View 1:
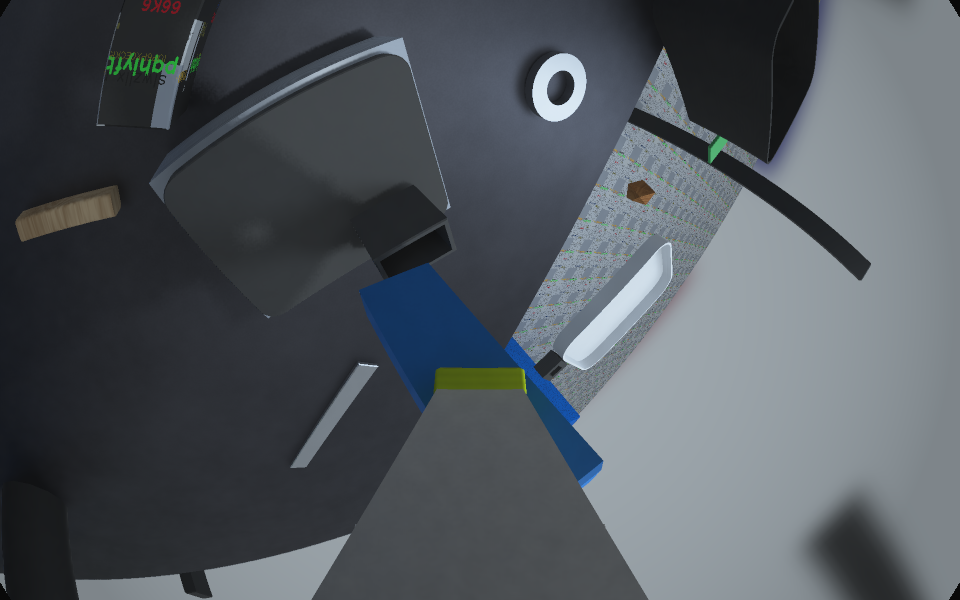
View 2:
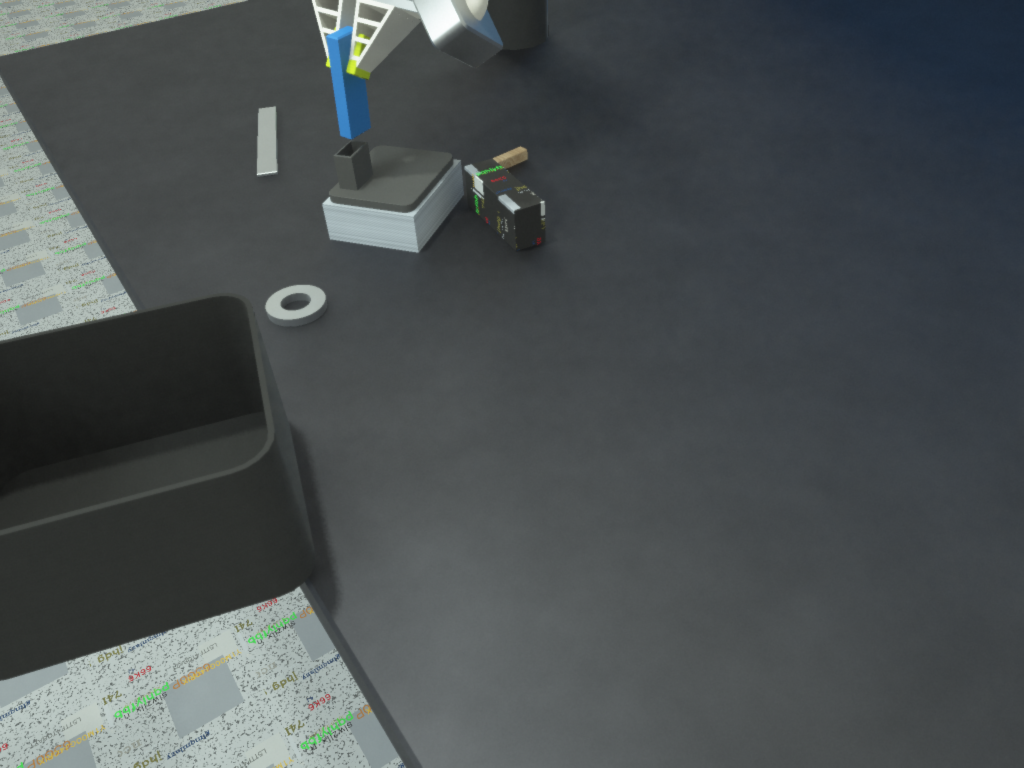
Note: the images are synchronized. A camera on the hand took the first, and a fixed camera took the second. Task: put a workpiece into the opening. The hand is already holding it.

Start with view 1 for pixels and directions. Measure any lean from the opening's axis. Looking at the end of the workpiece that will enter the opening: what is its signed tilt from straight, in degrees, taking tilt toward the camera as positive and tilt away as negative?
-4°

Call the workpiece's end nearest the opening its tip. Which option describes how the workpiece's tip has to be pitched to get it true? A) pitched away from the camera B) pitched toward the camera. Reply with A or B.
B

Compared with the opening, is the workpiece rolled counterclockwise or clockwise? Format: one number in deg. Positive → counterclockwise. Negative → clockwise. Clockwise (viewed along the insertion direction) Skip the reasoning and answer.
-13

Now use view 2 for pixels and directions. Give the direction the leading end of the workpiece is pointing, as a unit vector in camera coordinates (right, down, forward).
[-0.01, 0.73, 0.68]

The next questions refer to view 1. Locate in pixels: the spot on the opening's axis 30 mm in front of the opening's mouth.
(472, 325)

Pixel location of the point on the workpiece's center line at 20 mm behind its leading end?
(428, 334)

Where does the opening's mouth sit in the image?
(417, 255)

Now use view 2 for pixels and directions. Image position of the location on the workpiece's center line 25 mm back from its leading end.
(351, 97)

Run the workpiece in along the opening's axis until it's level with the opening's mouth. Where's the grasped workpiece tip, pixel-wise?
(357, 142)

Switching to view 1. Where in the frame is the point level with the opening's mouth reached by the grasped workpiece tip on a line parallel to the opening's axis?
(387, 273)

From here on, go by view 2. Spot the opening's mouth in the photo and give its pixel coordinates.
(350, 148)

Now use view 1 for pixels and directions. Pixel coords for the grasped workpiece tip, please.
(395, 287)

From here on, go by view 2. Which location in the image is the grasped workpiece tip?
(355, 132)

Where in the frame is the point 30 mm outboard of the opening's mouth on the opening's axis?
(342, 105)

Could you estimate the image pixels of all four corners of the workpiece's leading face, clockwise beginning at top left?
(342, 136), (360, 126), (369, 129), (351, 139)
